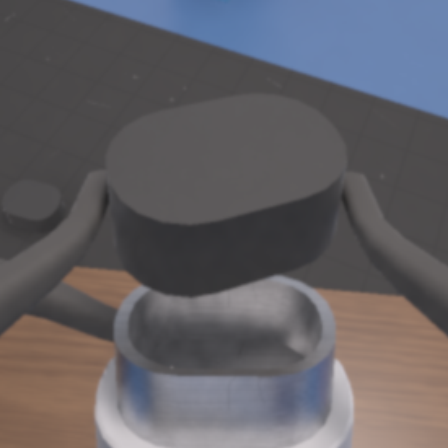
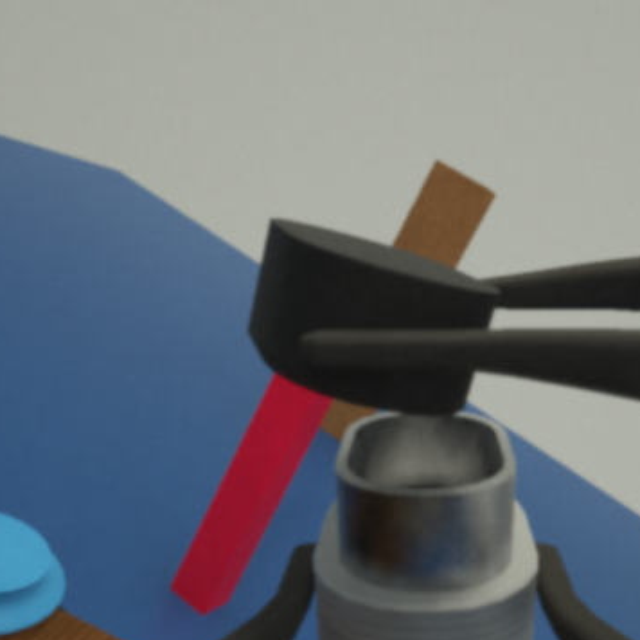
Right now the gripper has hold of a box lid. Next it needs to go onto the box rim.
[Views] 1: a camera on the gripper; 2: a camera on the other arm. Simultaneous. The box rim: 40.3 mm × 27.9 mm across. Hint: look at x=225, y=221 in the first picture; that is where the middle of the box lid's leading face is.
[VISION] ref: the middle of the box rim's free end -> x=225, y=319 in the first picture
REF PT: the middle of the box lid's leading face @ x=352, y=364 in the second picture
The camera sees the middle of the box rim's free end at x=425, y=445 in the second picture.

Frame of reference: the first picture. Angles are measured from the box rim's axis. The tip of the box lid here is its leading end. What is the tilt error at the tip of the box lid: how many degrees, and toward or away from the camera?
16° away from the camera
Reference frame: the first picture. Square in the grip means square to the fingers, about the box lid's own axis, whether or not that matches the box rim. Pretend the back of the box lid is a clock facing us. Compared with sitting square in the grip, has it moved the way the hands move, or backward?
It has moved backward, 21°.
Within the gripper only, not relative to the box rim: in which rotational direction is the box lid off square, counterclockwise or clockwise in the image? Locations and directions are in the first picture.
Counterclockwise
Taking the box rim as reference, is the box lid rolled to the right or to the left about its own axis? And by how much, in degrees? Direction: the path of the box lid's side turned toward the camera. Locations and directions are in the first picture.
21 degrees right
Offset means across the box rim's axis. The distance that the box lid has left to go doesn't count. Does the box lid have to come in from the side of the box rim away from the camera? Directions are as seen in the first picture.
Yes
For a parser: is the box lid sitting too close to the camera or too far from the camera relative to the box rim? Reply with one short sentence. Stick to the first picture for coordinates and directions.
It is too far from the camera.
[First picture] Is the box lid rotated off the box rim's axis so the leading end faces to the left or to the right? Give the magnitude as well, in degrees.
1 degree left
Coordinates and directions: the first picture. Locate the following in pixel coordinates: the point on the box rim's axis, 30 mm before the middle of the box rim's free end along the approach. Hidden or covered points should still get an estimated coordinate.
x=225, y=170
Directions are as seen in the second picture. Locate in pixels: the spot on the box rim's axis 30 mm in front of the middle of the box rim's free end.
x=425, y=257
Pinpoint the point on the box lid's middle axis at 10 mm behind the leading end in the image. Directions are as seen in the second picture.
x=367, y=303
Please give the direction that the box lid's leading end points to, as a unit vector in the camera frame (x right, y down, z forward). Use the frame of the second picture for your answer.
[-0.27, 0.92, 0.29]
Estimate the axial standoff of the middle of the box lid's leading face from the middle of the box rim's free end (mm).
13.5
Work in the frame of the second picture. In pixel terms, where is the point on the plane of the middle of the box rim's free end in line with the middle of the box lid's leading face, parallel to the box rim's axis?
x=355, y=445
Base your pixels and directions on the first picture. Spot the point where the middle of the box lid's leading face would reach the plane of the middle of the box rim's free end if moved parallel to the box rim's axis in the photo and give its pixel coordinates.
x=225, y=281
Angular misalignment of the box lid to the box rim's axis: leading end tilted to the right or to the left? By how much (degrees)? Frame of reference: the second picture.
16 degrees left
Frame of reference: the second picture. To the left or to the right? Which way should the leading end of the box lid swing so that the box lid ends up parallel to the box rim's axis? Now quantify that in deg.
16 degrees right
